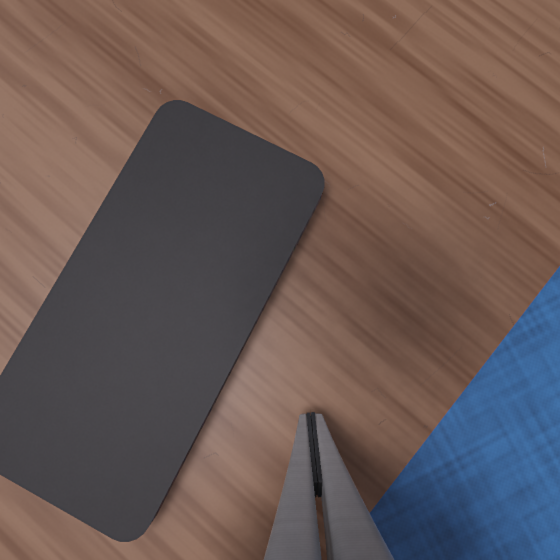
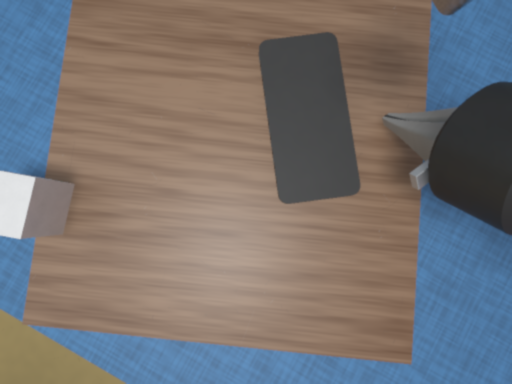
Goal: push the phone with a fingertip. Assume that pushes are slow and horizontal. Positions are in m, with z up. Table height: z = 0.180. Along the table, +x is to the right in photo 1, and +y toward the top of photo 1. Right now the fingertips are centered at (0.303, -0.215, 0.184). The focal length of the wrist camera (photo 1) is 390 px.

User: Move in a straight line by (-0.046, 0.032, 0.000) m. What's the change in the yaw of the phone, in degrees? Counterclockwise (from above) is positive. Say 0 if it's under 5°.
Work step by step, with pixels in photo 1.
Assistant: The push goes from (310, 419) to (180, 327).
In photo 1, it goes mostly left.
The center of mass is at (156, 305).
The push's line passes through the center of mass.
Pushing left, through the center of mass, slides it with almost no turn.
Answer: 0

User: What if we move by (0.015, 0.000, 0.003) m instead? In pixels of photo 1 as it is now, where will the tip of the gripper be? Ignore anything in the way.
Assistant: (356, 421)
